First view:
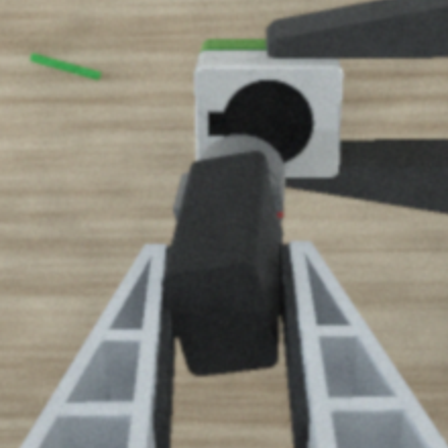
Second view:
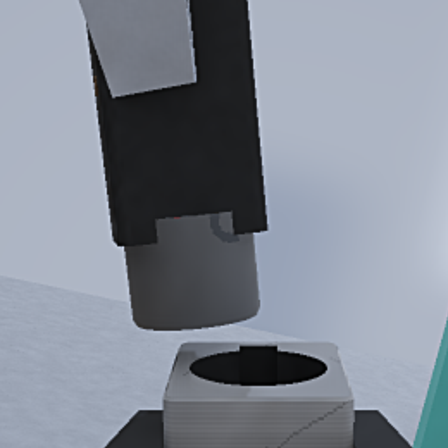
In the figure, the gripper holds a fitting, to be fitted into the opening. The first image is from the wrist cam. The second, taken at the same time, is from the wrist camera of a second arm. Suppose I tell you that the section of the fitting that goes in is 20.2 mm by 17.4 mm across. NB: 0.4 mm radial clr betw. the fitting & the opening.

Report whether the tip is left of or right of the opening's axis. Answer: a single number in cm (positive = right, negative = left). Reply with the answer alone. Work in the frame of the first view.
-0.50

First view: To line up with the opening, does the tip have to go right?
Yes

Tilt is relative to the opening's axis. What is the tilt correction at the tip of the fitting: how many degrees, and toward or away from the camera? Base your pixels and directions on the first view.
5° away from the camera

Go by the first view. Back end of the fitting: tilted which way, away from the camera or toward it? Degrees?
Away from the camera, 5°

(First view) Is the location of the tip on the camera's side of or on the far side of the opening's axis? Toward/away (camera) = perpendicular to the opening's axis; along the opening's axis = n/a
Far side

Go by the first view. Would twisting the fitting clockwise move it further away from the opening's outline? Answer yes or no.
No

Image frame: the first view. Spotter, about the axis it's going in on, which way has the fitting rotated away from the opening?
Counterclockwise

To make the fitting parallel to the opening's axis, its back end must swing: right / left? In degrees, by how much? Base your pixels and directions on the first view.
2° right

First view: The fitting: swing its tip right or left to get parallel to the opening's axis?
Left
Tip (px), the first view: [241, 173]
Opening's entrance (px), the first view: [267, 123]
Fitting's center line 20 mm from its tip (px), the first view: [233, 226]
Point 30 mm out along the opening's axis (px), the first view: [268, 184]
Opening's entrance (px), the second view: [258, 366]
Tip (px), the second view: [197, 318]
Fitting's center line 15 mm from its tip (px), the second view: [185, 207]
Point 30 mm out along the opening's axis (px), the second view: [258, 134]
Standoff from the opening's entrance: 0.54 cm
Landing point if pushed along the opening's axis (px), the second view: [197, 357]
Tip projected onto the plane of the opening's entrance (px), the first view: [241, 162]

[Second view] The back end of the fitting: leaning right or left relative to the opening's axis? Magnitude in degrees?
5° left
